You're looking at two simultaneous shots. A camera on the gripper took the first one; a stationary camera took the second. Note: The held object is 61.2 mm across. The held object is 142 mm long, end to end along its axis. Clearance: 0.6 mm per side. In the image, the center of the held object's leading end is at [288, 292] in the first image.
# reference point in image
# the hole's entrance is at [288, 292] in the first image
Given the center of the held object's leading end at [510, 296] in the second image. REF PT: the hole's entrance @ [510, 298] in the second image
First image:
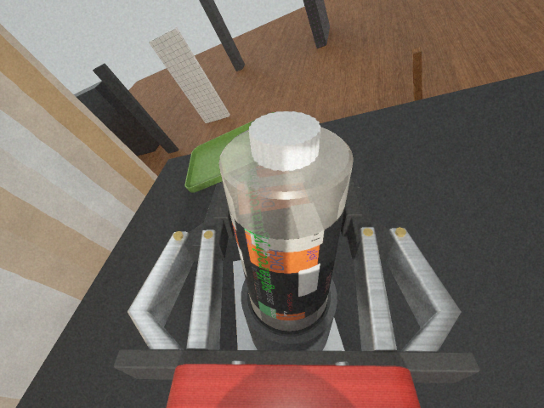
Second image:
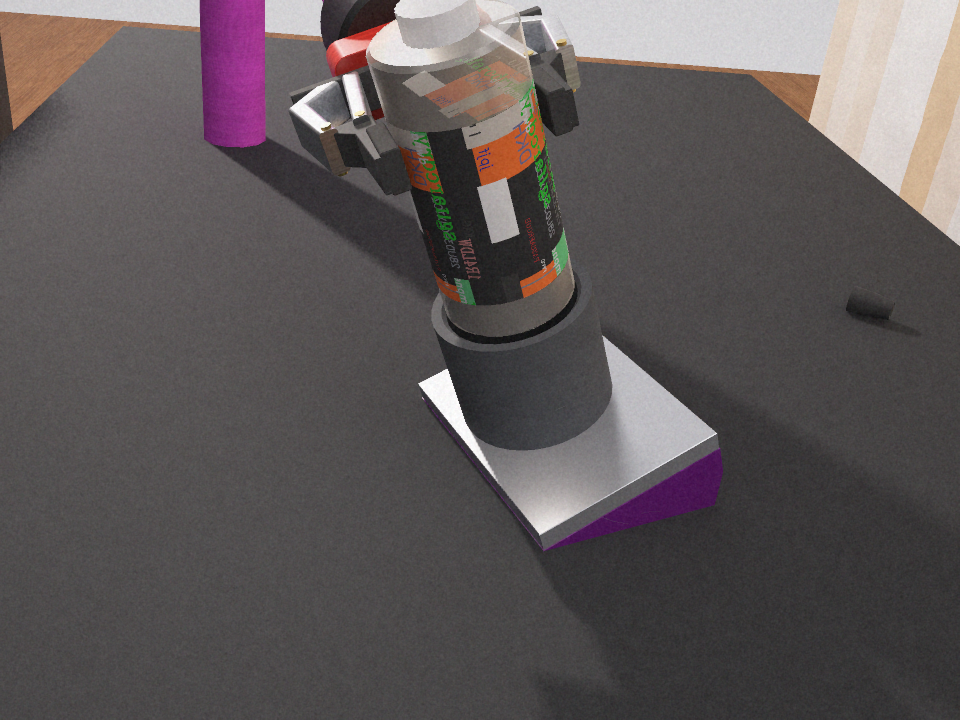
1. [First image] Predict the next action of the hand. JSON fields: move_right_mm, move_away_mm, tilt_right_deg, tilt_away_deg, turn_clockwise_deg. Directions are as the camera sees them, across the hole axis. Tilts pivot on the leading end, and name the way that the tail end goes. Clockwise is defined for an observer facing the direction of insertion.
{"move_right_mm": 0.1, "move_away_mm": 0.2, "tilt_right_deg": 0, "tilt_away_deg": -2, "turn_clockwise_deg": 0}
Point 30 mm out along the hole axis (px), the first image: [288, 273]
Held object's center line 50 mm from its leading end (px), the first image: [287, 255]
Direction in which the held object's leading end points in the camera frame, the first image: [0.05, 0.72, 0.69]
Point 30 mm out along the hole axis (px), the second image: [496, 244]
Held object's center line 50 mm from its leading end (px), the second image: [486, 206]
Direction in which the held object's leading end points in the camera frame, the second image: [0.22, 0.74, 0.63]
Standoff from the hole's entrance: 1 mm
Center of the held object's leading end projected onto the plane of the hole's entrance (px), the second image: [510, 297]
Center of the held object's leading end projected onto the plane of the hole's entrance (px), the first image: [288, 292]
